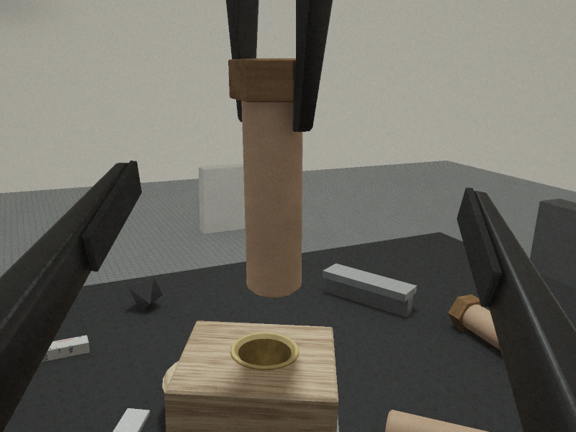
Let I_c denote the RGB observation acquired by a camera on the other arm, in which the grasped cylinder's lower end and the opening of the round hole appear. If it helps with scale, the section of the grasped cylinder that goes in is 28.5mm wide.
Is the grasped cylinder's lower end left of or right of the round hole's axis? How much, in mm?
4.2 mm right

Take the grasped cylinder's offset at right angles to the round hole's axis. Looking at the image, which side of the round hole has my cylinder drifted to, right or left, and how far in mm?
Right, 4.2 mm

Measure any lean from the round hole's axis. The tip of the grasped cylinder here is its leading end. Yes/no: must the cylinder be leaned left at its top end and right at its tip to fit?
no

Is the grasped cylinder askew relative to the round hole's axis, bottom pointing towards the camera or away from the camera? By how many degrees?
2° away

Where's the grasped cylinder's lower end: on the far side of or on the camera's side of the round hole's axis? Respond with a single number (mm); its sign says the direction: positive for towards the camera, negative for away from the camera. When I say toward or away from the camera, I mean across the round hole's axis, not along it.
-1.0

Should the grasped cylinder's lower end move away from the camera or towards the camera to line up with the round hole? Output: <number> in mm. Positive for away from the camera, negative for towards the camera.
-1.0

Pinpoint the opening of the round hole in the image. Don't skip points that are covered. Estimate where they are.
(264, 348)

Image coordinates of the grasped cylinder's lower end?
(274, 286)

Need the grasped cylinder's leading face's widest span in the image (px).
47

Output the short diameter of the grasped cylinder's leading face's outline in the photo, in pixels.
20

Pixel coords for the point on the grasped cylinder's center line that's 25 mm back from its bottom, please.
(273, 242)

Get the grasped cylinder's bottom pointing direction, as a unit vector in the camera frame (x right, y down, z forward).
[0.00, 0.95, 0.32]

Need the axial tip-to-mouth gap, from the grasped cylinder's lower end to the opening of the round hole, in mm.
36.2

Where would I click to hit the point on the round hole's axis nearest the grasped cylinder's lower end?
(266, 287)

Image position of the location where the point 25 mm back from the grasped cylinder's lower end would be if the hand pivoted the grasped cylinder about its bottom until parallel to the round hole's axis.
(275, 241)

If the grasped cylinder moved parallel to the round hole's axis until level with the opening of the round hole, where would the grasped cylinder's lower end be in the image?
(272, 348)
